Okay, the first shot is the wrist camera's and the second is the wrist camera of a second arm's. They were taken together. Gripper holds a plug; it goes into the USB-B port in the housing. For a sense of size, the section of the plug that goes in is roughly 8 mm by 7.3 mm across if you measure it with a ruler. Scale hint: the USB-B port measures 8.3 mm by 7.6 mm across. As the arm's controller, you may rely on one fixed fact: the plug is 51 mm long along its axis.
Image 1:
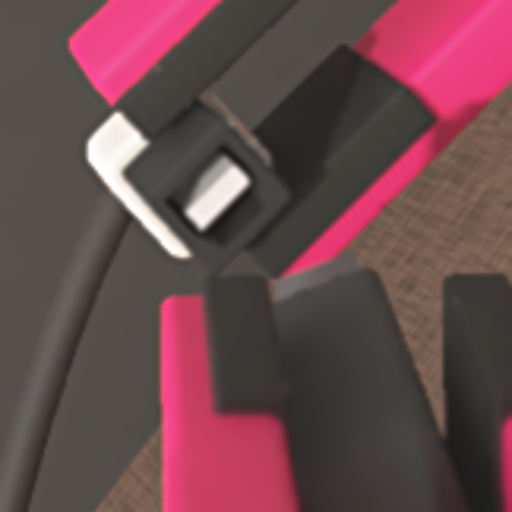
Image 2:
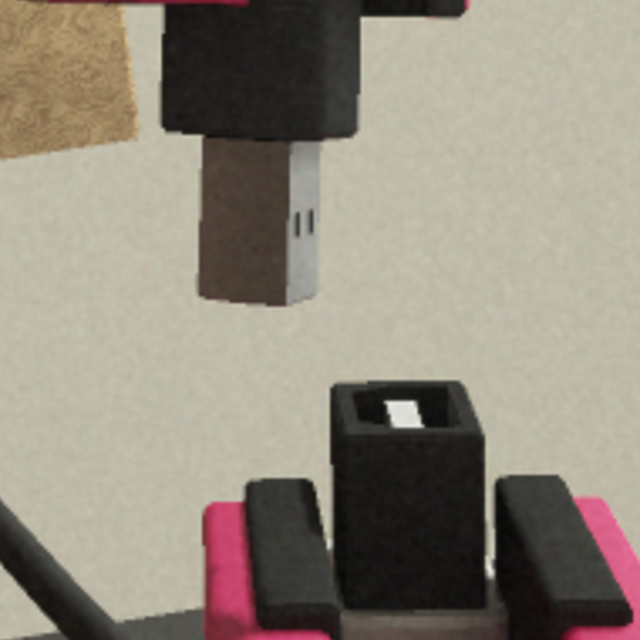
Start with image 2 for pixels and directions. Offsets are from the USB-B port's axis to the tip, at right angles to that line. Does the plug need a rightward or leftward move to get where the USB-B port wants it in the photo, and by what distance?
Rightward, 11.1 mm

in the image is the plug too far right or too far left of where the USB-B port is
too far left

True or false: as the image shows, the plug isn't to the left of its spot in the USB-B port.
False

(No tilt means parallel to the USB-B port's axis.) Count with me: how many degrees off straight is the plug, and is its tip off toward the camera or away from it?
12 degrees, toward the camera.

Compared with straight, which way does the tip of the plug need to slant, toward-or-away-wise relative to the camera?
Away from the camera

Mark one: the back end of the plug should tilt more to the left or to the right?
left

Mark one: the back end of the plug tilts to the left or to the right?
right

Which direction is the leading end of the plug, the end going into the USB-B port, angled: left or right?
left

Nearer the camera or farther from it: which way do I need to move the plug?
Farther from it.

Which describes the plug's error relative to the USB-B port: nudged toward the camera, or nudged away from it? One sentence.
It's nudged toward the camera.

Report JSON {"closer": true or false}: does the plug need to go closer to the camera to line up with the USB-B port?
{"closer": false}
